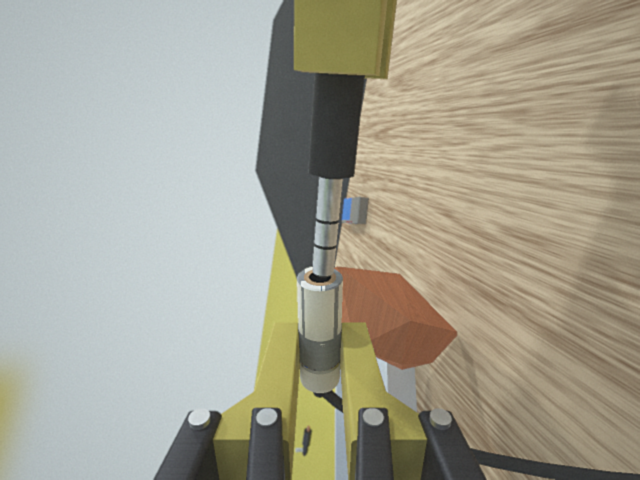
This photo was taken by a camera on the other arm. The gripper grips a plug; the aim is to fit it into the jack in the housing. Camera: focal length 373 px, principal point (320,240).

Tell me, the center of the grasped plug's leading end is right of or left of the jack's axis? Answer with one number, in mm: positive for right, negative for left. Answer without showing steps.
0.8
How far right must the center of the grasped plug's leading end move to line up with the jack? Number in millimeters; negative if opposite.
-0.8
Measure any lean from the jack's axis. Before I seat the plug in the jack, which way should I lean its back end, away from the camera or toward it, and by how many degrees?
Toward the camera, by 8 degrees.
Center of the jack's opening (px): (319,277)
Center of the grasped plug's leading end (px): (322,274)
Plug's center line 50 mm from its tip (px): (337,96)
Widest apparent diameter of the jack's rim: 23 px
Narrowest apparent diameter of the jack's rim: 12 px
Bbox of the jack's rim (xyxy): [308, 271, 331, 283]
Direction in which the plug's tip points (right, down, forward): [-0.07, 0.94, 0.32]
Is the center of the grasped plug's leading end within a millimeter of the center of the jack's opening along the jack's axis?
Yes
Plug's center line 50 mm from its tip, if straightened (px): (323,96)
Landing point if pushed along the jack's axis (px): (322,276)
